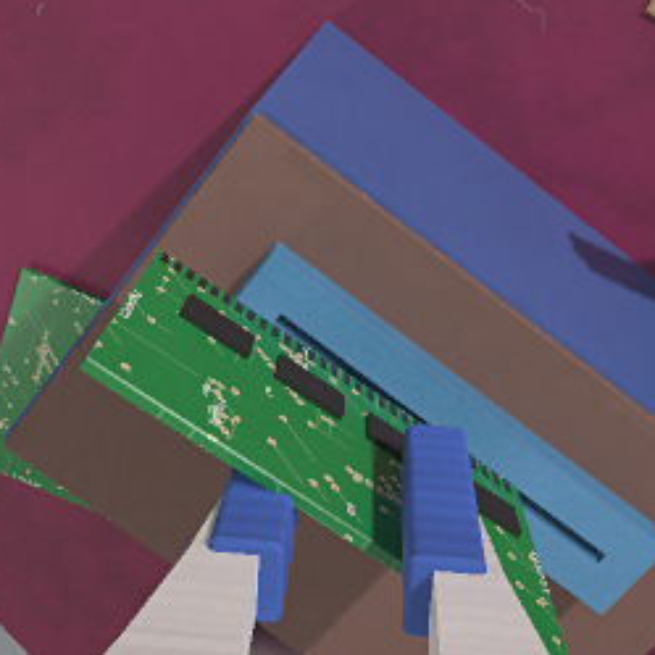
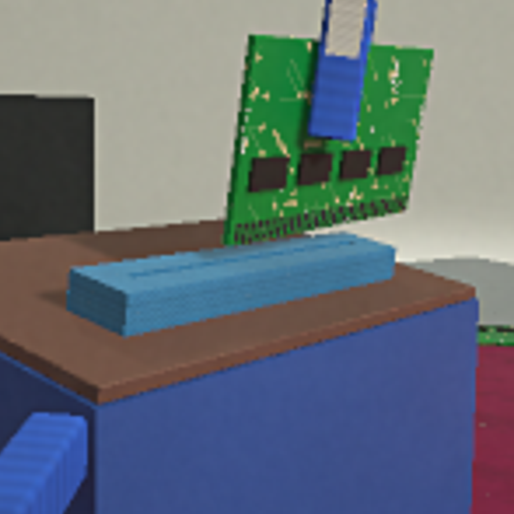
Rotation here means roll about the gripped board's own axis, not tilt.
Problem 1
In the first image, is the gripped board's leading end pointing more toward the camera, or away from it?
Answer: Away
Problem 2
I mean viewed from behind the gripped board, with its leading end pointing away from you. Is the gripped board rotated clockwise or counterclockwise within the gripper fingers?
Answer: Clockwise
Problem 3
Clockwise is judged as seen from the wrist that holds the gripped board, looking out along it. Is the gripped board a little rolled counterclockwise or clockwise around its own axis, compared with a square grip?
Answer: Clockwise
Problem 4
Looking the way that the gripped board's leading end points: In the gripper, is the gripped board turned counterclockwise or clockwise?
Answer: Clockwise
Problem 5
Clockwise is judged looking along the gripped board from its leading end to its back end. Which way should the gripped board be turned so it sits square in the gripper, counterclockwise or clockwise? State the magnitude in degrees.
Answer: Clockwise, 32°
